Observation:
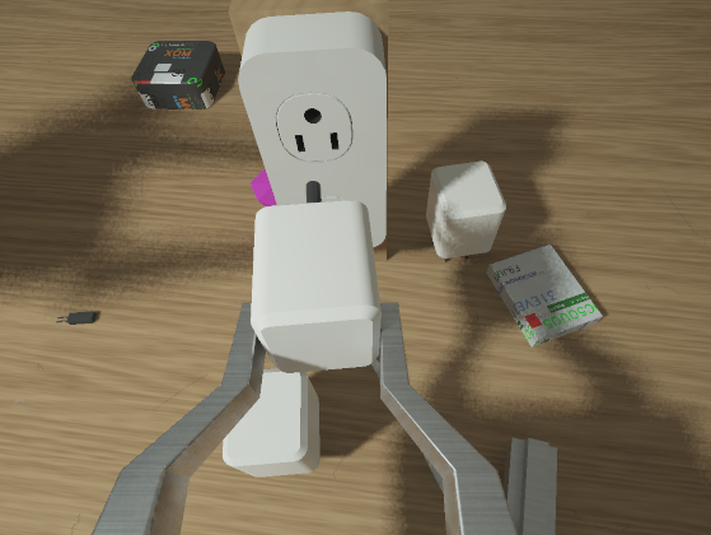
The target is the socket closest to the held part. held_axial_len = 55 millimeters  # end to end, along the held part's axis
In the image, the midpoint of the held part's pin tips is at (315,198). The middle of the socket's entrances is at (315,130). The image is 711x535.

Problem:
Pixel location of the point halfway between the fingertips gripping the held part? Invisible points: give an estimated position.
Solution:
(322,313)

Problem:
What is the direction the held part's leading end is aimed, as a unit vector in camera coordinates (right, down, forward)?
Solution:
[-0.10, -0.87, 0.48]

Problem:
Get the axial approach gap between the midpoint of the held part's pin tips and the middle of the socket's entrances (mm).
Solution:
27.9 mm

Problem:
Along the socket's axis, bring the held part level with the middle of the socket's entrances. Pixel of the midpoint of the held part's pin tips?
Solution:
(316,141)

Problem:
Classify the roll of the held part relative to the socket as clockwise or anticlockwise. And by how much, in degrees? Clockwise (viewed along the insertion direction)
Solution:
Clockwise, 2 degrees

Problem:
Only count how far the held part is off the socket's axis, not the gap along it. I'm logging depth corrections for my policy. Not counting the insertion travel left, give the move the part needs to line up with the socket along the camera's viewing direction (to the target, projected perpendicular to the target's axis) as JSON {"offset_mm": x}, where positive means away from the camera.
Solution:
{"offset_mm": -4.5}
